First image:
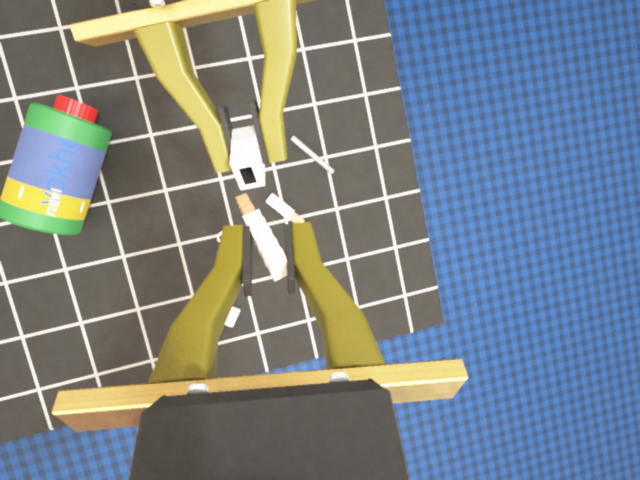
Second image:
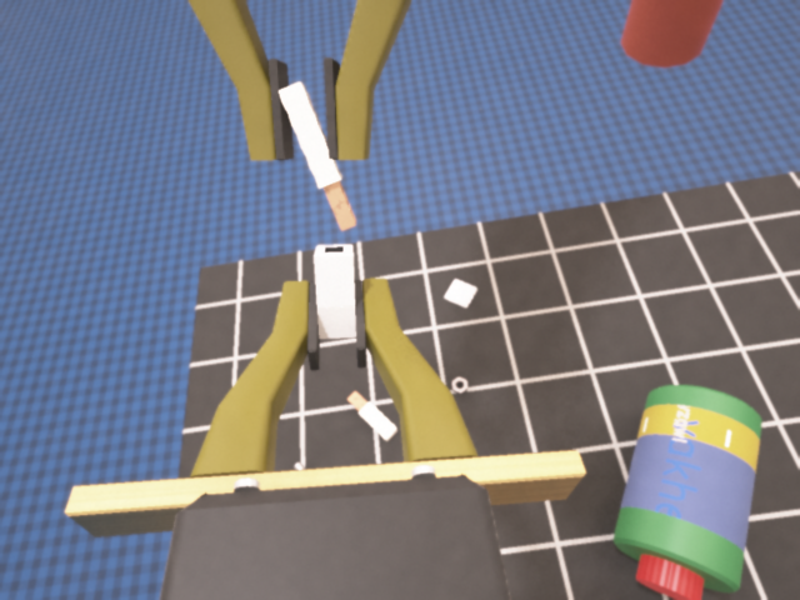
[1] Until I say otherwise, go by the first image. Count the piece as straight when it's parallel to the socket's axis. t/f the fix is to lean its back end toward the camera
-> false

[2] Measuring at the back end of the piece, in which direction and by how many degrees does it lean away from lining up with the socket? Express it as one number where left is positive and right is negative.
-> -19°

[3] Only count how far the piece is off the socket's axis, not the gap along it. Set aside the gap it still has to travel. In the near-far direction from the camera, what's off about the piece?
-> It's too far from the camera.

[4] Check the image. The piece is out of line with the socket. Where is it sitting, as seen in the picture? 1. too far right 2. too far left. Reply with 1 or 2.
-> 2

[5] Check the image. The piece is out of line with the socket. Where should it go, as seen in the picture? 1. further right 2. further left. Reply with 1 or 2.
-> 1

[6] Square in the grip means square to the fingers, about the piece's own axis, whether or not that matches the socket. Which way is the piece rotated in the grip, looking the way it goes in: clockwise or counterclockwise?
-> counterclockwise
